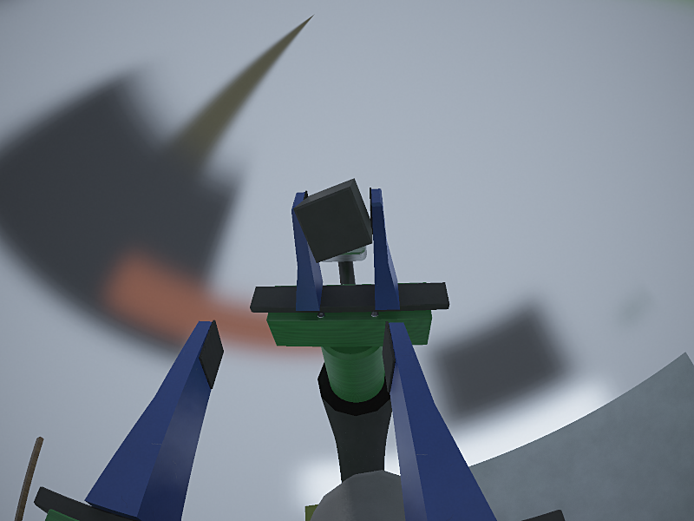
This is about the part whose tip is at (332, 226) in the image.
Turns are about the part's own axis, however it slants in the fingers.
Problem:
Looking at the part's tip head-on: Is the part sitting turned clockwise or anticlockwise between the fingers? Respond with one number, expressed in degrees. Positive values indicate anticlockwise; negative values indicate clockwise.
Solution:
18
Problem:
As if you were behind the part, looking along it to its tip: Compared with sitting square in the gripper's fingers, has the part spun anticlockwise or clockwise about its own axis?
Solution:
clockwise
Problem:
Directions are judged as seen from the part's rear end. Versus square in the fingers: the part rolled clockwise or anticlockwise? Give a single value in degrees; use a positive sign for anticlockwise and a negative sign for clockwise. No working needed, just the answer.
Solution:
-18
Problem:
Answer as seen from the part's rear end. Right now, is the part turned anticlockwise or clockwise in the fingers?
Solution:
clockwise
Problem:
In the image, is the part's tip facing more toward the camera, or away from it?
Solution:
toward
